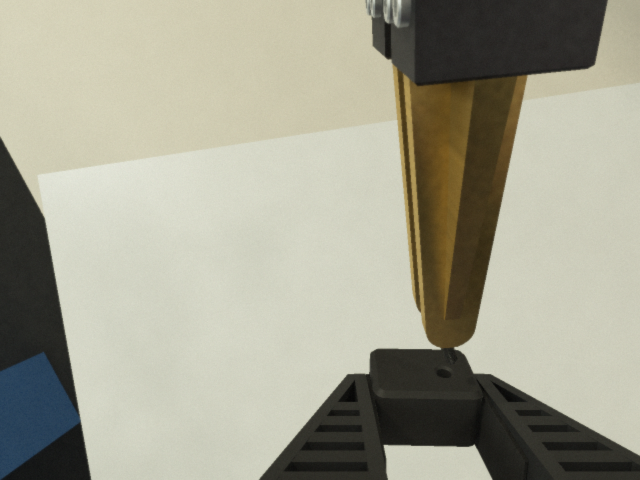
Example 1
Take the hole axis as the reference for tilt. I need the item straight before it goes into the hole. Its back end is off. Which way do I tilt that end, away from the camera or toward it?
Away from the camera.
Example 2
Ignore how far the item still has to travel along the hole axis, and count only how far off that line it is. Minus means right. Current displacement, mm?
-1 mm
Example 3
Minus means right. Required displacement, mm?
1 mm
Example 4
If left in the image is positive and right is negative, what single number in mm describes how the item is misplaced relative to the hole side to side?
-1 mm
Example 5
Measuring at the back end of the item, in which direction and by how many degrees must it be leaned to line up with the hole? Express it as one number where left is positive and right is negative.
-15°
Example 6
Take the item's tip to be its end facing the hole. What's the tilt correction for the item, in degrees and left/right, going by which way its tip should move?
15° left
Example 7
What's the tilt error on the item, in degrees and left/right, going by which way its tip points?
15° right
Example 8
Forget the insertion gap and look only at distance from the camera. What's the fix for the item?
Move it away from the camera.
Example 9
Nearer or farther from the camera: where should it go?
farther
